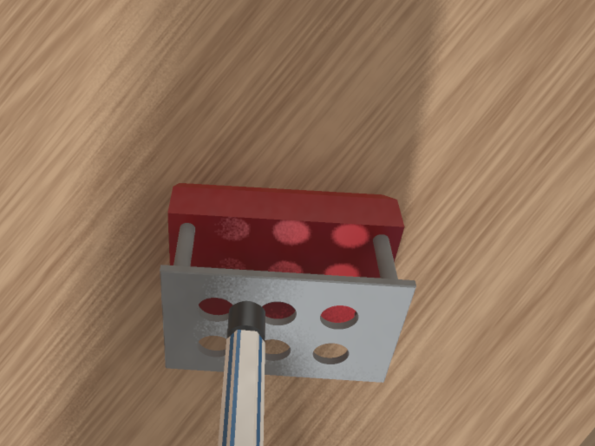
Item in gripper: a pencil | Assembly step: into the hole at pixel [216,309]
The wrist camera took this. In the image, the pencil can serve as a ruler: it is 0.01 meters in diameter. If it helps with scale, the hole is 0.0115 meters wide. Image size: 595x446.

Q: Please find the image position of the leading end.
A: (247, 310)
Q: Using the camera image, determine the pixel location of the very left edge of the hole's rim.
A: (197, 308)
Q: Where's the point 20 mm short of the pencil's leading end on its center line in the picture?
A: (244, 376)
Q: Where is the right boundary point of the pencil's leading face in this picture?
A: (261, 311)
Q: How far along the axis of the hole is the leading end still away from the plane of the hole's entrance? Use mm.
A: 11 mm
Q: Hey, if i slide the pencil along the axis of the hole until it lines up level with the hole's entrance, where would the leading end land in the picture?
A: (248, 278)
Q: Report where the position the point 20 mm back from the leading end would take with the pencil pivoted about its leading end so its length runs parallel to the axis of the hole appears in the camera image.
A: (245, 378)
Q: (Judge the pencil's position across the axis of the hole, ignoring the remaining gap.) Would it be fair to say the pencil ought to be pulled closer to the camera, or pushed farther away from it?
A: pushed
